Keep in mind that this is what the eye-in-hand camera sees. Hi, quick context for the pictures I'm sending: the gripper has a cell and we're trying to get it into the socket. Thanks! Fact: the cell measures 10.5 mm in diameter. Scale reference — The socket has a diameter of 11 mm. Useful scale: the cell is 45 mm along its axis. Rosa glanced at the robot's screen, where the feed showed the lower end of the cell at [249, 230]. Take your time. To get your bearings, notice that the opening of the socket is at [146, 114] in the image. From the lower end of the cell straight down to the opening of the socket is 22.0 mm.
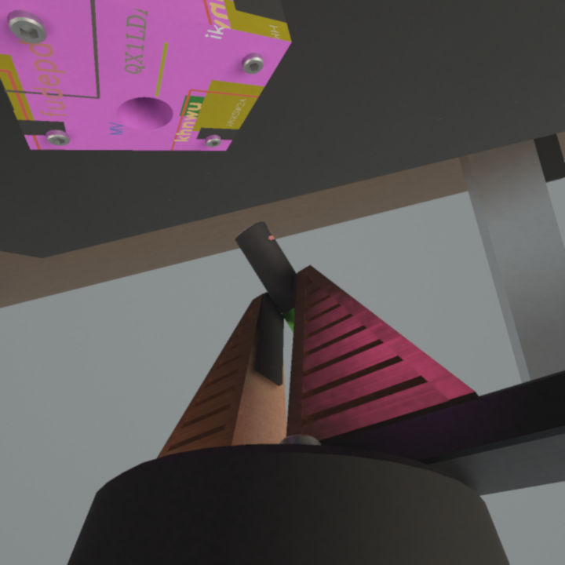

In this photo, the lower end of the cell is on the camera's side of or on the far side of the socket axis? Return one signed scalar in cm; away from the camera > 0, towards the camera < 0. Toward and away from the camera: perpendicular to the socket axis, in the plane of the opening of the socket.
2.8

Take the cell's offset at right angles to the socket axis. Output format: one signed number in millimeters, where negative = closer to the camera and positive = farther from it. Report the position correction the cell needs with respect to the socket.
-28

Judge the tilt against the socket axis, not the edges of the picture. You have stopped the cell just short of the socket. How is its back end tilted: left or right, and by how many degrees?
Right, 17.7°

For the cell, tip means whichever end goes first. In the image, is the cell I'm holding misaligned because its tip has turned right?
No

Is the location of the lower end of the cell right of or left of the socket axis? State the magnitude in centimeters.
1.7 cm right

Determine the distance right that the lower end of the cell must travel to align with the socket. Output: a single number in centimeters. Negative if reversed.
-1.7

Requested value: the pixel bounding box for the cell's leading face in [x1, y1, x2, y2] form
[234, 221, 263, 239]

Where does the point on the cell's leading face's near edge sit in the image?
[249, 226]

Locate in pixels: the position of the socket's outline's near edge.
[137, 97]

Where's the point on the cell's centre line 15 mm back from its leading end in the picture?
[275, 272]

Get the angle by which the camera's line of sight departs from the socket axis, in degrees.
57.0

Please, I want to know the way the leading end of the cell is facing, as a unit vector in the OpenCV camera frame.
[-0.53, -0.85, -0.04]

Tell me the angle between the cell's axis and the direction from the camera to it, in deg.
80.5

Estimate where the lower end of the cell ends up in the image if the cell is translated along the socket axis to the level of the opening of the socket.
[231, 160]

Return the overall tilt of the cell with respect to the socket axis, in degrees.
17.7
